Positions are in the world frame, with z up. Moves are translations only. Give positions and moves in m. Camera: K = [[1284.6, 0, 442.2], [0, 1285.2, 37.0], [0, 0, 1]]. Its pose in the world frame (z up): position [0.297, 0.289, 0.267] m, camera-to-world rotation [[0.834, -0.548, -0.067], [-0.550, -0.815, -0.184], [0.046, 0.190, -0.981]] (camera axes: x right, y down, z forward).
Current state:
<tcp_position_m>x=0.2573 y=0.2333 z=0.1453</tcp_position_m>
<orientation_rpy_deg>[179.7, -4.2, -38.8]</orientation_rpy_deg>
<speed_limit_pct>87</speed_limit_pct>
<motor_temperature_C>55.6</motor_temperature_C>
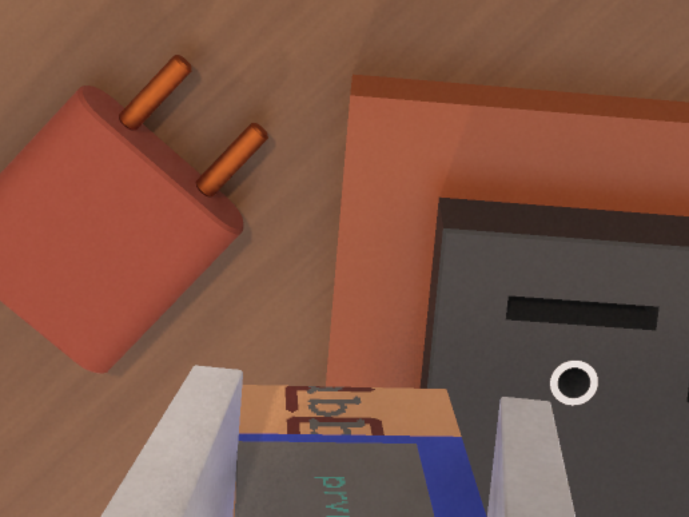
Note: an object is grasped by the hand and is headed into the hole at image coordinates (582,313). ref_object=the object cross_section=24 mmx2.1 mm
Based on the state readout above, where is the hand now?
x=0.2573 y=0.2333 z=0.1453

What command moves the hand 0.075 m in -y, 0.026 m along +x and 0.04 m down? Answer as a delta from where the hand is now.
x=0.0260 y=-0.0750 z=-0.0400

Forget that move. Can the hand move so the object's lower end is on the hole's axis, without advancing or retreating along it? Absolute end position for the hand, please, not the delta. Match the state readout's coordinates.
x=0.2787 y=0.1952 z=0.1453
